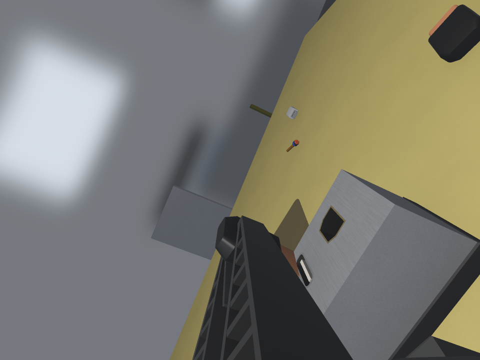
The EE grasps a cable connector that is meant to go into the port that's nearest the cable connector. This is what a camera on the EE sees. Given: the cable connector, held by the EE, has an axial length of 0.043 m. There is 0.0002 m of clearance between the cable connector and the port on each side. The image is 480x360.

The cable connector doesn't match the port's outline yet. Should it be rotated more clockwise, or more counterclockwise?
It should be rotated more counterclockwise.
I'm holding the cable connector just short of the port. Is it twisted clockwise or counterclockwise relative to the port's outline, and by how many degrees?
Clockwise, 8.8 degrees.
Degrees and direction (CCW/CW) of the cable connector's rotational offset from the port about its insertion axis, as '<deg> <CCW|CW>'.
8.8 CW
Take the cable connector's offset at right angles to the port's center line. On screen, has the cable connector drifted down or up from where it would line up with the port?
Down
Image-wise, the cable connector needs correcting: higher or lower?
Higher
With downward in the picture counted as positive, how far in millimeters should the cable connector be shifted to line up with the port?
-0.9 mm
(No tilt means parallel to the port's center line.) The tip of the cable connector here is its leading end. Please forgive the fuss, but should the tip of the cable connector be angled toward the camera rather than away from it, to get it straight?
Yes
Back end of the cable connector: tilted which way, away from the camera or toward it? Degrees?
Toward the camera, 2.6°
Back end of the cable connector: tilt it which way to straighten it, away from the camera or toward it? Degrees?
Away from the camera, 2.6°
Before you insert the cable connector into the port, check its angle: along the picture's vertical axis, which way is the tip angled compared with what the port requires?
Down
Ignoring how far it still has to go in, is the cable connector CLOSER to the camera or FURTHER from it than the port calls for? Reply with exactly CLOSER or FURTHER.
CLOSER
